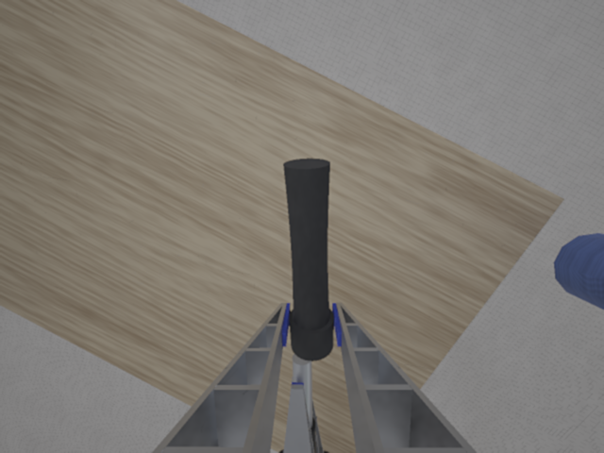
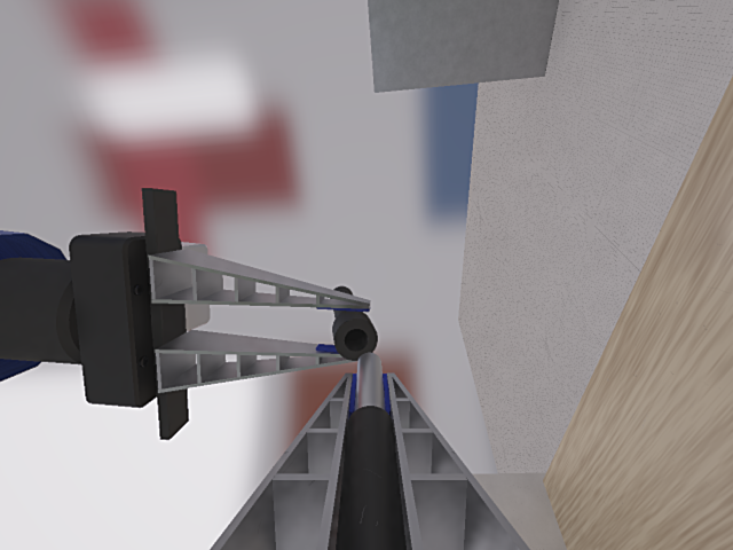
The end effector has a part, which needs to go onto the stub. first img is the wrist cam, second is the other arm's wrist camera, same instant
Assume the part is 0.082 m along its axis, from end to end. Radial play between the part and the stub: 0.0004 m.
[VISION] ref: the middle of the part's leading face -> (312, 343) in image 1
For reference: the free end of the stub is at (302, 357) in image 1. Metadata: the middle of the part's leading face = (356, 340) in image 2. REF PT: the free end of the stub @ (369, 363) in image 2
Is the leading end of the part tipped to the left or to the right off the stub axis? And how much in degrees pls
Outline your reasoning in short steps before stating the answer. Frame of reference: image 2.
Leading end at (356, 340)
30 mm back along its center line: (349, 320)
If it were straight, that would be at (358, 319)
The difference has a component of 8.7 px to the left
At about 1.93 px/mm, that's 8.7 / 1.93 = 4.5 mm
Its rear end leans asin(4.5 / 30) = 9° that way, so its leading end points to the right
=> 9 degrees right
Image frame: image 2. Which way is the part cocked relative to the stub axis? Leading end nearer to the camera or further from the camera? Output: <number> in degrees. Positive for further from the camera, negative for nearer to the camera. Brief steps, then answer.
Leading end at (356, 340)
30 mm back along its center line: (349, 320)
If it were straight, that would be at (358, 319)
The difference has a component of 1.0 px further from the camera
At about 1.86 px/mm, that's 1.0 / 1.86 = 0.5 mm
Its rear end leans asin(0.5 / 30) = 1° that way, so its leading end points nearer to the camera
=> -1
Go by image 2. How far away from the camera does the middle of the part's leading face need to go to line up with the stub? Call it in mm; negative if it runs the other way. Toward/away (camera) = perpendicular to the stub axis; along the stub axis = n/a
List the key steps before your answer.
Image 2: leading end at (356, 340), stub at (369, 363)
Image 1: leading end at (312, 343), stub at (302, 357)
Let g be the gap along the axis, d the offset away from image 2's camera, and s the offset to the right in image 2
s ≈ -5.9 mm
In image 2 it looks 10.0 mm out along the axis: 0.41 g - 0.91 d - 0.04 s = 10.0
In image 1 it looks 5.7 mm out along the axis: 0.76 g + 0.02 d + 0.65 s = 5.7
Solving: g = 12.7 mm, d = -5.0 mm
=> 5.0
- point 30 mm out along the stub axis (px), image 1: (301, 302)
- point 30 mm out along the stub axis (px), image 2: (369, 337)
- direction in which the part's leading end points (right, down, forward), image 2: [0.16, 0.16, -0.97]
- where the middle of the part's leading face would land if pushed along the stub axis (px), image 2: (355, 351)
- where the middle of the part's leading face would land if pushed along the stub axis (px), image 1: (312, 366)
